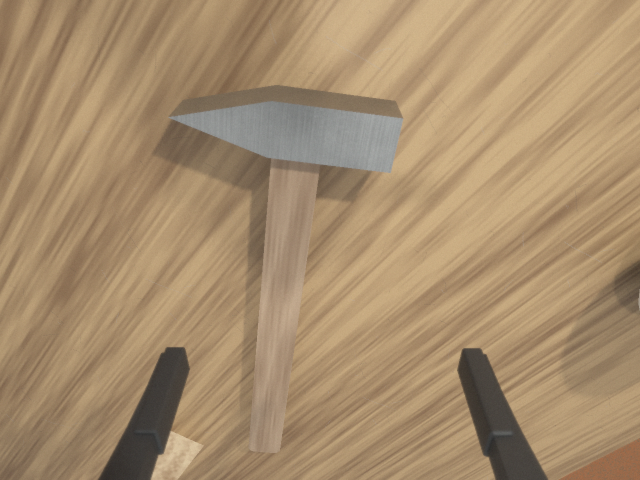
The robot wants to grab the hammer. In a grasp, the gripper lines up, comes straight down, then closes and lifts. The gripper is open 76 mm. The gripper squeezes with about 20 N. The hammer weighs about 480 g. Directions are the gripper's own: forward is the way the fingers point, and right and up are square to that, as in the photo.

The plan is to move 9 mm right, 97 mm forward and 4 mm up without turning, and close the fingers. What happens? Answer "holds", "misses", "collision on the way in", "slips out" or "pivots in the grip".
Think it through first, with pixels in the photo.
Open fingertips: [259, 187] and [428, 188]
Their height above the table: 35 mm
Way in: clear.
Between the pads: nothing. They close 15 mm short of it.
Answer: misses

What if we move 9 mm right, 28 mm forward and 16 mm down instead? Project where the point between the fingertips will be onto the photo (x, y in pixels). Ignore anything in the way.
[348, 330]

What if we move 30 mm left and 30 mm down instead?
[228, 424]
